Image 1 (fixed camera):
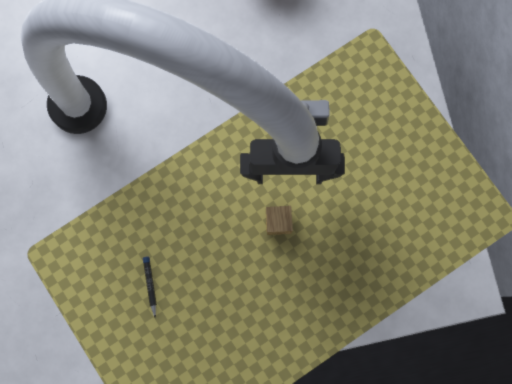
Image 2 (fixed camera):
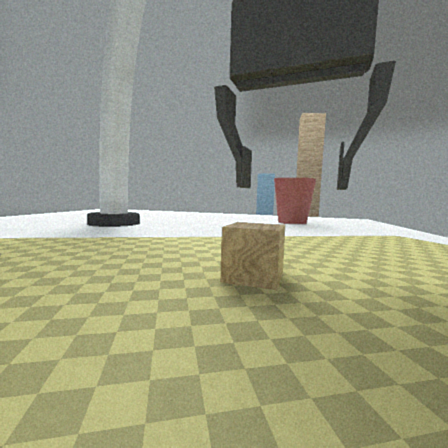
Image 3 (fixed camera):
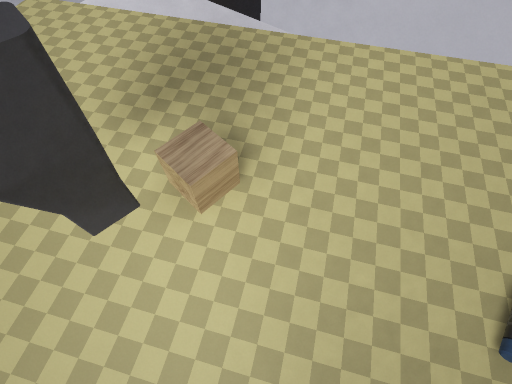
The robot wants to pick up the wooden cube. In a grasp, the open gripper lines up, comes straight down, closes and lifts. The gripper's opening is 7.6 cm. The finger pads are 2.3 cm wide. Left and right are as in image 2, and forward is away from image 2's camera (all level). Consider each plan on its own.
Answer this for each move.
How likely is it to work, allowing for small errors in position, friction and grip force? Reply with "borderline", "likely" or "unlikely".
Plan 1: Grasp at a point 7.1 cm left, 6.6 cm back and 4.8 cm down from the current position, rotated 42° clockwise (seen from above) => unlikely
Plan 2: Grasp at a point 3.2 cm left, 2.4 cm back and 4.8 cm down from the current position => likely
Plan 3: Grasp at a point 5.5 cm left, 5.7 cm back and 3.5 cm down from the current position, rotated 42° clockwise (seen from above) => unlikely
